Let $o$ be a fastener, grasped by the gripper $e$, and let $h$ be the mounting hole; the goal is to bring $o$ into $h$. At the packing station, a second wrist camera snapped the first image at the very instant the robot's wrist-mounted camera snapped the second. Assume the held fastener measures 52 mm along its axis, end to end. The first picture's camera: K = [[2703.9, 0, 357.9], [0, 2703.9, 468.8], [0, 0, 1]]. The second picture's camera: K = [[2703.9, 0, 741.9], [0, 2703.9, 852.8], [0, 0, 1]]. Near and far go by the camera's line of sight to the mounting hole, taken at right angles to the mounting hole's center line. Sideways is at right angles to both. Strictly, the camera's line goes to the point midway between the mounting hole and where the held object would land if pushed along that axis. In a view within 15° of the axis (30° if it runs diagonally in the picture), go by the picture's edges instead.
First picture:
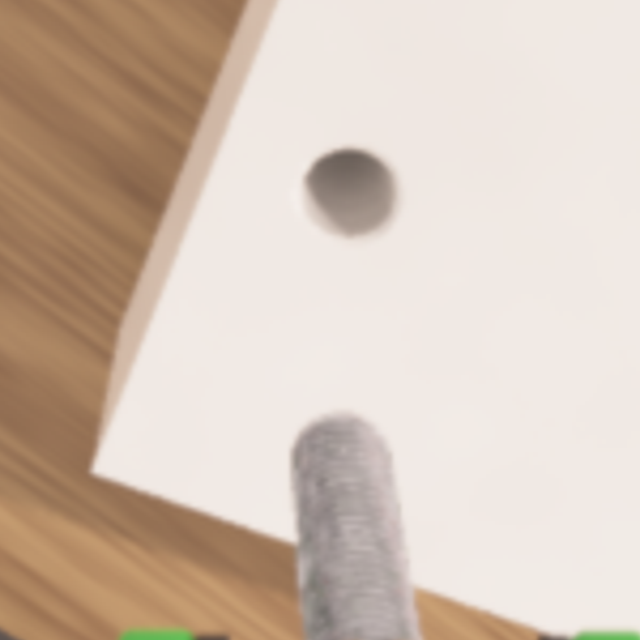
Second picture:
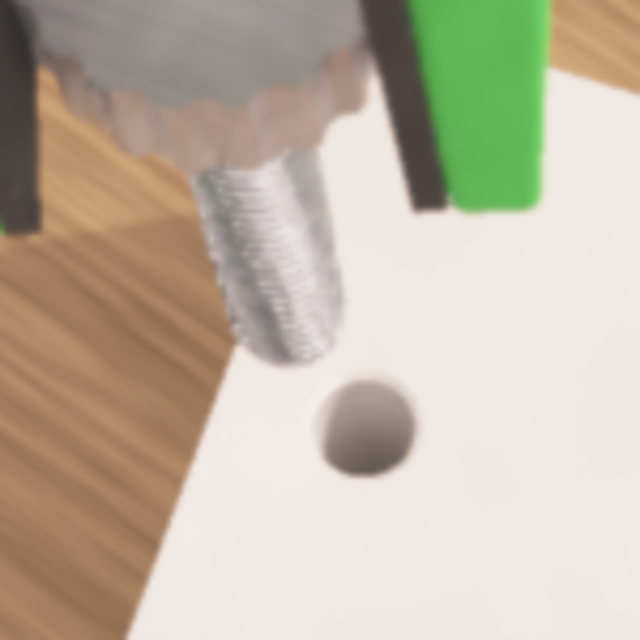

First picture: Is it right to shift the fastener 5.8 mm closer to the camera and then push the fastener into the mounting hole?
No. Swing the fastener's back end 3 degrees left, pivoting on its tip. Then make that move, and push it straight in.
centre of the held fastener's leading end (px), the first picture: (340, 455)
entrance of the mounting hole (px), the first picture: (348, 195)
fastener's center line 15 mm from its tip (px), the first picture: (351, 546)
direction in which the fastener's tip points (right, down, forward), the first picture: [-0.06, -0.44, 0.89]
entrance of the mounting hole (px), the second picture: (362, 426)
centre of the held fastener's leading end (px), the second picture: (289, 316)
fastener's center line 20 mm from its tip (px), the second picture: (261, 195)
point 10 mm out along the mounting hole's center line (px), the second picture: (348, 386)
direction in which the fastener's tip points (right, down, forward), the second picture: [-0.08, 0.17, 0.98]
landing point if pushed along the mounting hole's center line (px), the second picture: (360, 493)
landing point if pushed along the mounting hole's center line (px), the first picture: (343, 255)
